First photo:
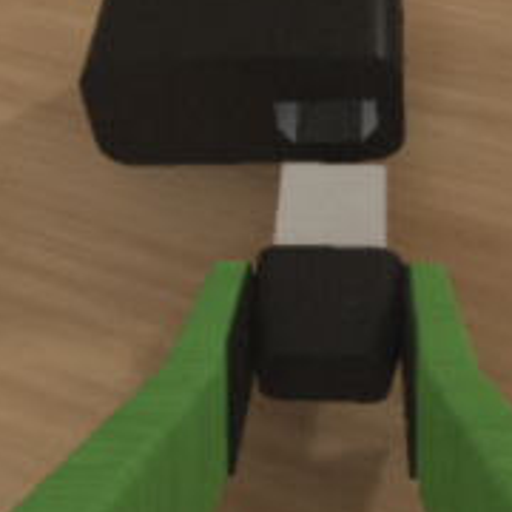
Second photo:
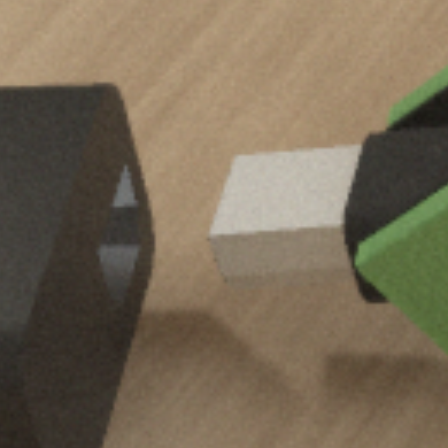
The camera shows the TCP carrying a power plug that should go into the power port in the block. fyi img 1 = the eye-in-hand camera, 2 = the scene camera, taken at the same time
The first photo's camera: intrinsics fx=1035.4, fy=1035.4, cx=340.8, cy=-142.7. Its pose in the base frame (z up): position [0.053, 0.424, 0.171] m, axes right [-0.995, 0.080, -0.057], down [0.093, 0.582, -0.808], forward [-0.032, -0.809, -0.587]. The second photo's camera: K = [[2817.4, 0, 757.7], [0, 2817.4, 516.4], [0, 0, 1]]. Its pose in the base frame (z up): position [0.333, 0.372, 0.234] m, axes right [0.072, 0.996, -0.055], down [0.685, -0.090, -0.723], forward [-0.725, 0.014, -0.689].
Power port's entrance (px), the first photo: [326, 122]
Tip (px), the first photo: [335, 184]
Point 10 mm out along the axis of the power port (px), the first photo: [325, 168]
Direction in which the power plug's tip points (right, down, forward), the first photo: [0.04, -0.52, 0.85]
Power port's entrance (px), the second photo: [121, 242]
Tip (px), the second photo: [231, 229]
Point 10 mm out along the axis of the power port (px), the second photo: [202, 239]
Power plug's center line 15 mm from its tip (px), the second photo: [350, 219]
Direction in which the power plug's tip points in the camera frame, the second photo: [-0.99, 0.07, 0.13]
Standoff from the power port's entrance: 13.3 mm
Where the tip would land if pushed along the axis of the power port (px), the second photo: [124, 232]
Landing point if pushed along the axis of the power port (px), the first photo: [336, 121]
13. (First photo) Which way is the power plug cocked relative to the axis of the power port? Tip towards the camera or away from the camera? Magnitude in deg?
Away, 5 deg
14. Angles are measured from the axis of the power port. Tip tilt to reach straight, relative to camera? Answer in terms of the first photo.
5° toward the camera.
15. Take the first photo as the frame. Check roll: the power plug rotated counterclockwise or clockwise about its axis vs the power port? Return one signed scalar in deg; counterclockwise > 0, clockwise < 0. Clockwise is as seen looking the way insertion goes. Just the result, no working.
-2
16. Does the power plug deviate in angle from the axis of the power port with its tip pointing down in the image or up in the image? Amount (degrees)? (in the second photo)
Down, 3 deg
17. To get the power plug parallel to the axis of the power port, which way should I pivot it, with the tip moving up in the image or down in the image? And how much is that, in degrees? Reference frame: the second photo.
Up, 3 deg
